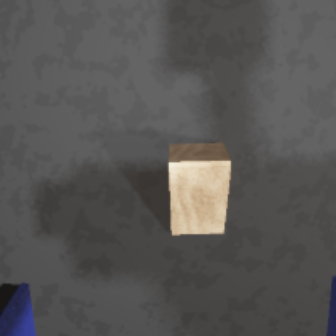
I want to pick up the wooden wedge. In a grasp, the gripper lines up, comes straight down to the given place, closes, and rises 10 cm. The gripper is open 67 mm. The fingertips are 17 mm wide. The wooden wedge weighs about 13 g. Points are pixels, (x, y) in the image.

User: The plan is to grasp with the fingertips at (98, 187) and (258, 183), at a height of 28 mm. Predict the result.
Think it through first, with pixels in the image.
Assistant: Way in: clear.
The fingers overlap it by 8 mm from their tips.
Width at the pads: 25 mm
Once gripped, the pads press on it about 5° from head-on.
Weight: about 13 g
Center of mass: (198, 183), 8 mm horizontally from the middle of where it's gripped
The pads can hold that.
Answer: It's held firmly, and lifts cleanly.
